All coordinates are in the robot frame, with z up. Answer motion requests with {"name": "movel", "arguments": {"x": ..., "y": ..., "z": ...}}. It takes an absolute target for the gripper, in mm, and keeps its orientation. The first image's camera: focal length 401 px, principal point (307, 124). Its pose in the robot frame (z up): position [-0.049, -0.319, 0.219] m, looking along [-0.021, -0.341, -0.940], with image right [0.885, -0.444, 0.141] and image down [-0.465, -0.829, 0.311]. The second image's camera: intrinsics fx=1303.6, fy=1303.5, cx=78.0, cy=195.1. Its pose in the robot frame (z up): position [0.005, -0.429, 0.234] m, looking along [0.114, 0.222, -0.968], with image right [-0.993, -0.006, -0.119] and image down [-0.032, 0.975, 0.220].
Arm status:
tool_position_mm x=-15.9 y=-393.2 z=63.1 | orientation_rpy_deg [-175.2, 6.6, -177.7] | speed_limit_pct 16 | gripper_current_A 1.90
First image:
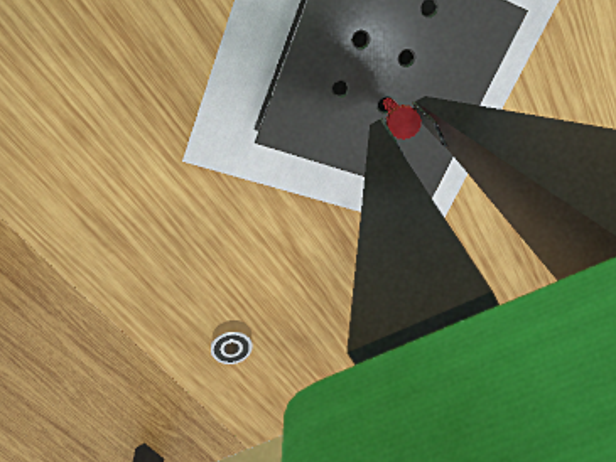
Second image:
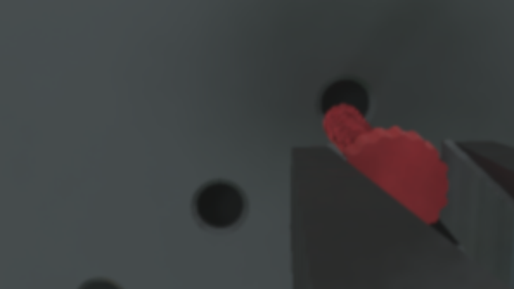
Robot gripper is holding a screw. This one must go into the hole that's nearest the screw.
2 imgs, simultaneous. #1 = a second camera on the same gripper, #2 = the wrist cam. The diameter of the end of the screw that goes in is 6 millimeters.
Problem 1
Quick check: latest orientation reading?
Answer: [-175.2, 6.6, -177.7]
